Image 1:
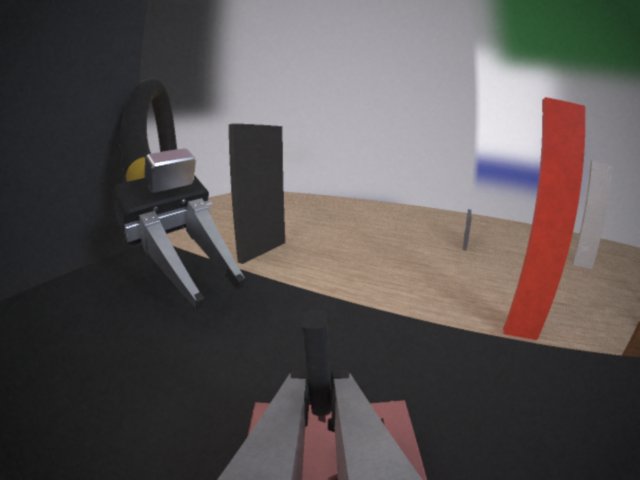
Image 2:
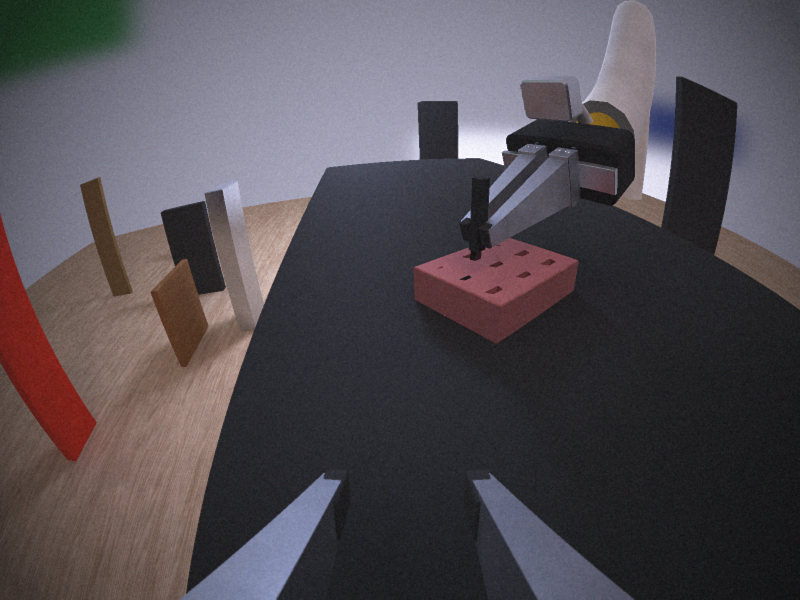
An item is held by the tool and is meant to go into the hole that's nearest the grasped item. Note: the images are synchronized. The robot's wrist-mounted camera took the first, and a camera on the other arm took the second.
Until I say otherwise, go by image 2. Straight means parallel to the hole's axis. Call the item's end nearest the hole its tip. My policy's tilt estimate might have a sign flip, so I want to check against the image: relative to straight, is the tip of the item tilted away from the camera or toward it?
The tip is tilted away from the camera.
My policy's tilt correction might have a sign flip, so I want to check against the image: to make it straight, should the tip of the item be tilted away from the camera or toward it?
The tip should be tilted toward the camera.
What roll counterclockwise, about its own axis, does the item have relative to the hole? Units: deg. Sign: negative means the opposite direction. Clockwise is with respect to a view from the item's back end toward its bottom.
0.0
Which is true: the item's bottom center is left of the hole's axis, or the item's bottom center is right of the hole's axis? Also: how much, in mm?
6.3 mm right
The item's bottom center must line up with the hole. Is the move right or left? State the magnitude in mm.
6.3 mm left
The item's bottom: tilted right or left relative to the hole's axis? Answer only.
Left
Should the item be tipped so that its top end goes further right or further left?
left
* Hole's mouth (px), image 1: (331, 424)
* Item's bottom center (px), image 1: (321, 415)
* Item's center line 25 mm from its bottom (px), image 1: (319, 379)
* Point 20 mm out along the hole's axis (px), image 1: (332, 401)
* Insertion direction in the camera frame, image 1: [0.00, 0.95, 0.32]
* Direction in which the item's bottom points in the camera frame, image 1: [0.05, 0.95, 0.32]
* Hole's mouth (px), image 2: (466, 278)
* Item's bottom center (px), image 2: (476, 258)
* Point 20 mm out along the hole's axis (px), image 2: (466, 250)
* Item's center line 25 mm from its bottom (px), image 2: (478, 223)
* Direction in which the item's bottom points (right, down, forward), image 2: [0.02, 0.85, 0.53]
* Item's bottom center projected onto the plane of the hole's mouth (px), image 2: (475, 278)
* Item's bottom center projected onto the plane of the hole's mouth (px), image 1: (321, 431)
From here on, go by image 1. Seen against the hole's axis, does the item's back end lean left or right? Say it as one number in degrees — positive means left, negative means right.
2.6
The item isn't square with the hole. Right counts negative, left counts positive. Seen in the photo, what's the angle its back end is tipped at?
2.6°
